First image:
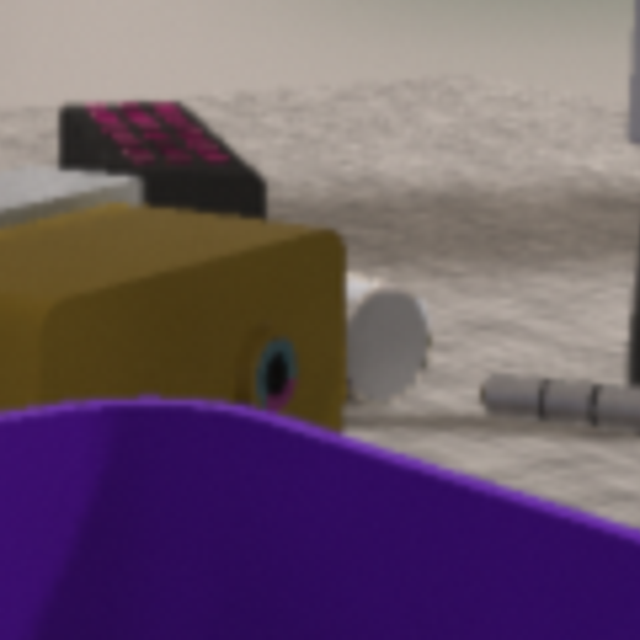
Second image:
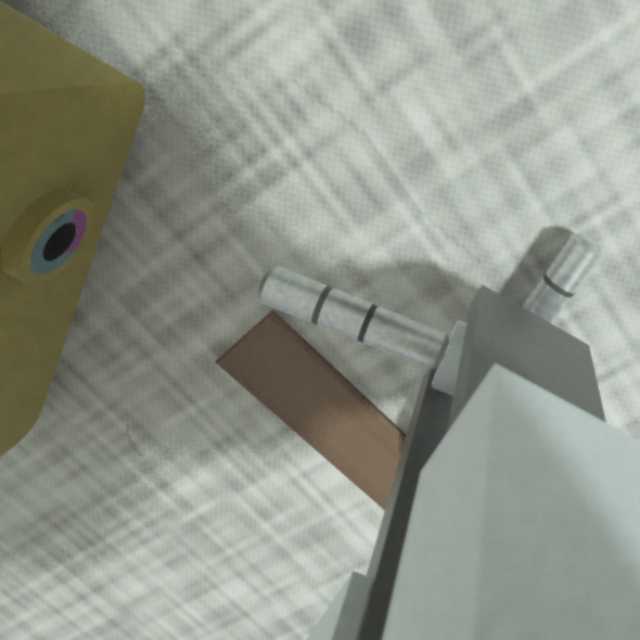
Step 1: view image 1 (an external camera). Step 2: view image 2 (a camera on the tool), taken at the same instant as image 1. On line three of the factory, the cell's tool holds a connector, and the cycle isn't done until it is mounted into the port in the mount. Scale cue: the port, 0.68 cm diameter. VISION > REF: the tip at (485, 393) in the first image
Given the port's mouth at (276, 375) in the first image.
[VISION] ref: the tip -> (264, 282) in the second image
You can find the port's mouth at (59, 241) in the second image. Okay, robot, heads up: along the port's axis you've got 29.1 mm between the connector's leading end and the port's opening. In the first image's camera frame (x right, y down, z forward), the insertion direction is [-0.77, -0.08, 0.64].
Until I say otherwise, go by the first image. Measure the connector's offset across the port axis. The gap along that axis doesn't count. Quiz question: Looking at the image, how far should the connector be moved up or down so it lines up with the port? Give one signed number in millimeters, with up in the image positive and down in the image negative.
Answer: -2.0 mm
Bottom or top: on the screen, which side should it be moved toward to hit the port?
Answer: bottom
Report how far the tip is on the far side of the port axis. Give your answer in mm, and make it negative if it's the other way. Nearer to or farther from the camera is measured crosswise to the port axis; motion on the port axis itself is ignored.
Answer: 10.2
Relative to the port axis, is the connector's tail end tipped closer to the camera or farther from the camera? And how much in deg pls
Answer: 8 deg farther
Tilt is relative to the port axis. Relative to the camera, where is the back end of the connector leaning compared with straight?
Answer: Away from the camera
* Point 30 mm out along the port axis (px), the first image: (455, 403)
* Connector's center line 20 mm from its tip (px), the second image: (386, 330)
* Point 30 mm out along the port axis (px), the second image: (244, 337)
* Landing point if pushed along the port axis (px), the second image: (80, 182)
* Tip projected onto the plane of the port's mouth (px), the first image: (313, 367)
